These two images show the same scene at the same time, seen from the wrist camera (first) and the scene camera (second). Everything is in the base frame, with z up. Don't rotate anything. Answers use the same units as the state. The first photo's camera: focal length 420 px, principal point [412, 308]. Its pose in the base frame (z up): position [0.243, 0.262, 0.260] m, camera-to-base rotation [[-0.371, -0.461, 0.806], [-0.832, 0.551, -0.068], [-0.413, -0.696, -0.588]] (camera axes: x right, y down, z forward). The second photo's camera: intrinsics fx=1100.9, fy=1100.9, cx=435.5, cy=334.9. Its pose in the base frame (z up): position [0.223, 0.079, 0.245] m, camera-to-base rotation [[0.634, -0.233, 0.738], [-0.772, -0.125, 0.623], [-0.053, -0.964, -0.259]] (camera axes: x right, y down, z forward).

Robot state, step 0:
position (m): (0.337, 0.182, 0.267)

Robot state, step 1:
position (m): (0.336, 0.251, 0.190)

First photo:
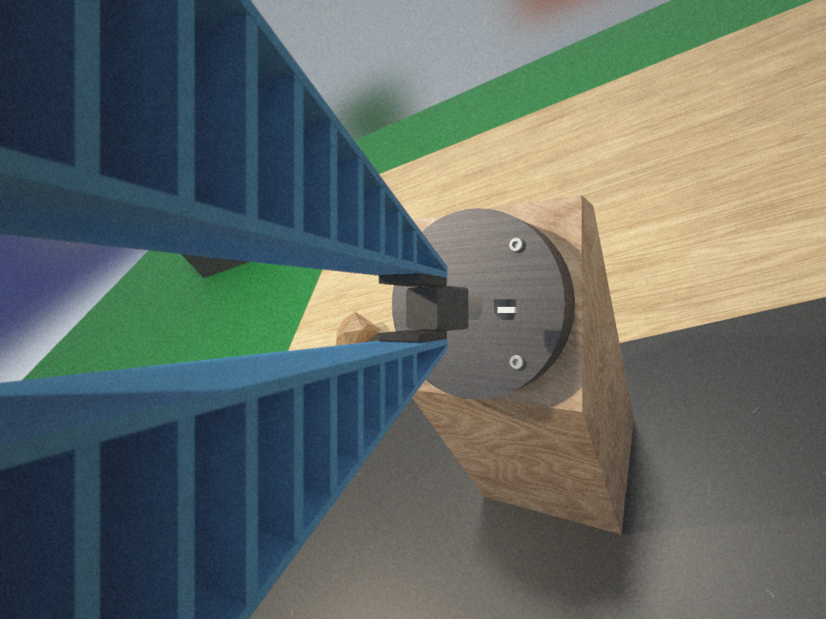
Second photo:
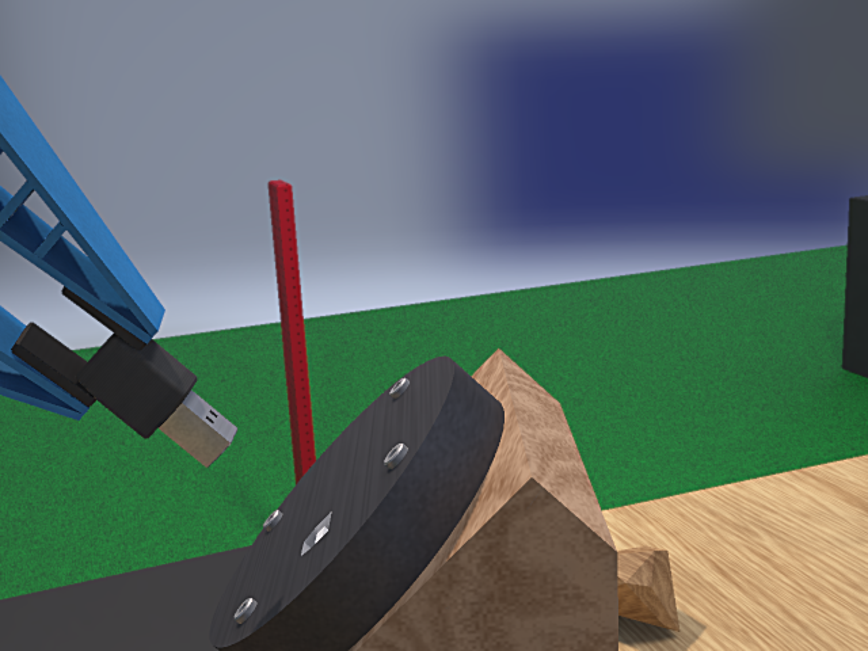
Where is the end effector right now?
(0.336, 0.251, 0.190)
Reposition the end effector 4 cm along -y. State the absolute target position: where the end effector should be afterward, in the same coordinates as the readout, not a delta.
(0.336, 0.211, 0.190)
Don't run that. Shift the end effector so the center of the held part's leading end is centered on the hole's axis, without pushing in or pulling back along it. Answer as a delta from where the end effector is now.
(-0.002, -0.001, 0.000)
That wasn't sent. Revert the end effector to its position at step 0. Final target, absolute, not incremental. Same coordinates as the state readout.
(0.337, 0.182, 0.267)
